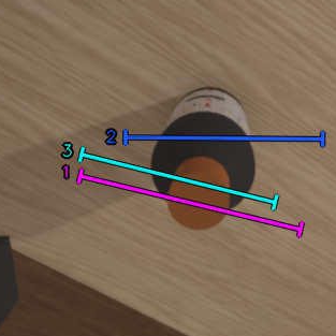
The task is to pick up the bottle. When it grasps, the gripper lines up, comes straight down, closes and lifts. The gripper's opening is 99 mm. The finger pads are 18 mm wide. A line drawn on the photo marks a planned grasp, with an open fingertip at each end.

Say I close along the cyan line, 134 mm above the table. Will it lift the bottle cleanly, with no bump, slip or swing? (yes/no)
yes
